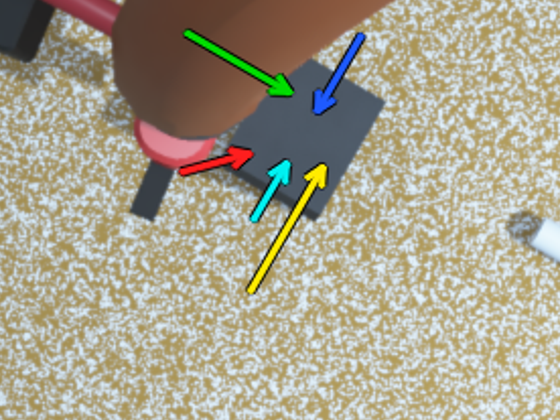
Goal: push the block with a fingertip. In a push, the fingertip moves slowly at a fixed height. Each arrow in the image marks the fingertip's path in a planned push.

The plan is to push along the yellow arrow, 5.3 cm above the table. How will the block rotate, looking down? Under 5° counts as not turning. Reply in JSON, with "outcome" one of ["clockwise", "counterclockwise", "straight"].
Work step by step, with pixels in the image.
The push goes from (250, 290) to (322, 167).
In the image, it goes mostly up.
The center of mass is at (301, 136). Projected to the push's height, it's at (303, 130).
The push's line passes right of the center of mass.
Pushing up, right of the center of mass, turns it counterclockwise.
Answer: {"outcome": "counterclockwise"}
